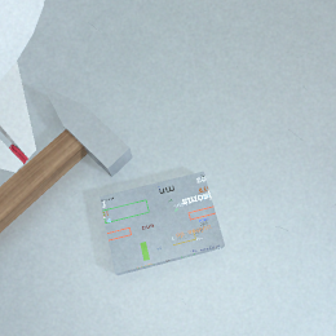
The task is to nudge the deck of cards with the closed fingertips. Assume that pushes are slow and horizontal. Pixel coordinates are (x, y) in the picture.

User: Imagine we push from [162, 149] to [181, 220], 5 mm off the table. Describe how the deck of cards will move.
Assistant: It slides, and turns clockwise by about 30° (seen from above).
